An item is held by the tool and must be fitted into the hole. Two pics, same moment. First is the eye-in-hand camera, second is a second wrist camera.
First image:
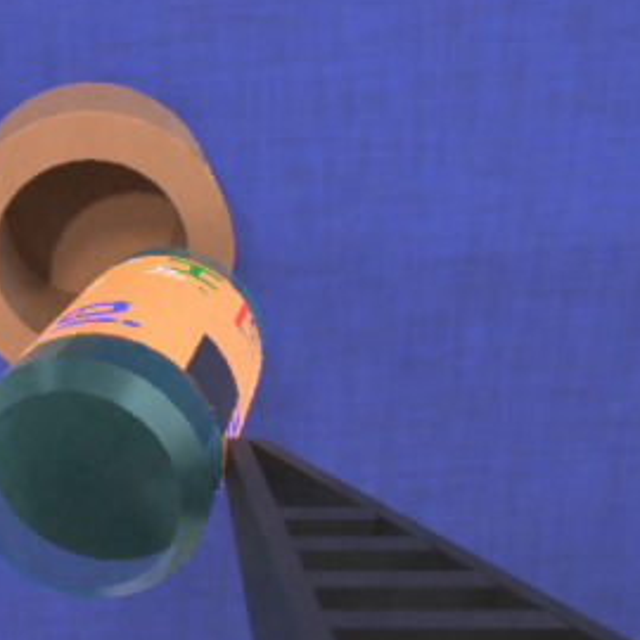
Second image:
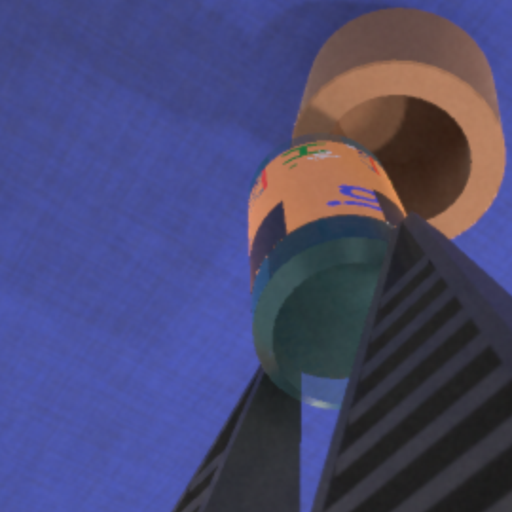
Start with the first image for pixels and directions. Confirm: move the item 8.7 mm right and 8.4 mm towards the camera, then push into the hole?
No. That move goes the wrong way. Tilt the item's tail end 14° right and 4° away from the camera, pivoting on its leading end. Move the item 8.7 mm left and 8.4 mm towards the camera. Then push it straight in.

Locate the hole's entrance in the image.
(90, 257)

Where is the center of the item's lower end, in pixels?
(173, 334)

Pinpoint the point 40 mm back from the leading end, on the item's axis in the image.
(82, 478)

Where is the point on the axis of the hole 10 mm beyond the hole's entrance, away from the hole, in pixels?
(90, 283)

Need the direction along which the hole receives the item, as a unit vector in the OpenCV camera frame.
[0.00, -0.41, 0.91]

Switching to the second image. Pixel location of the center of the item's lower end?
(319, 197)

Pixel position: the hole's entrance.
(397, 163)

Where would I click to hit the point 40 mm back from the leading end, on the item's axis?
(350, 323)

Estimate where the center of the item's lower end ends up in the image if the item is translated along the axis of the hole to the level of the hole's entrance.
(323, 177)

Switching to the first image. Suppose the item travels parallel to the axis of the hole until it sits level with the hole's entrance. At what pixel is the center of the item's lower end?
(170, 317)

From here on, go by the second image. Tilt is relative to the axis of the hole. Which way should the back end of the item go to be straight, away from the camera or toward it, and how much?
Away from the camera, 11 degrees.

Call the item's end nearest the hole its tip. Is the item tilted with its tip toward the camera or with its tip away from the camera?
It's tilted 11° with its tip away from the camera.

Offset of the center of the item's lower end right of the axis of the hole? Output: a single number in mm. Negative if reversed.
-11.3

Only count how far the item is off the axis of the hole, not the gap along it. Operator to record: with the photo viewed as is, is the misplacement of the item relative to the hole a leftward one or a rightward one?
Leftward
